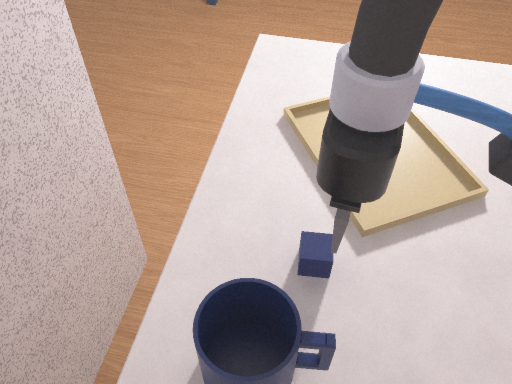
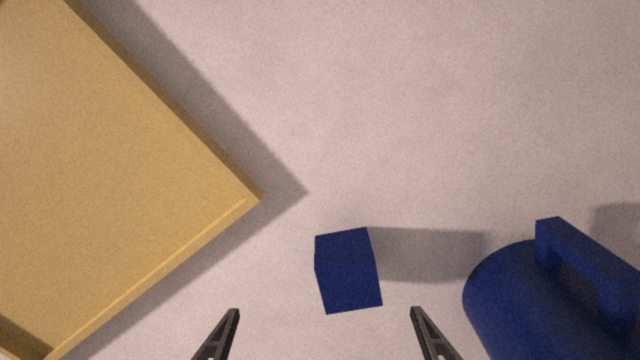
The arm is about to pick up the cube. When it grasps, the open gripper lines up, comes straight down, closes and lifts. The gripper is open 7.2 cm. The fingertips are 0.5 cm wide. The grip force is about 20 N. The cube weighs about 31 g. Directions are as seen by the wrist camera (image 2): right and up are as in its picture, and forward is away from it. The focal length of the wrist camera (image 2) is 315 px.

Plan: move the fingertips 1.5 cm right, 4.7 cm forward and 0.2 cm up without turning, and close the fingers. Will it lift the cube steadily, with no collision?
Yes
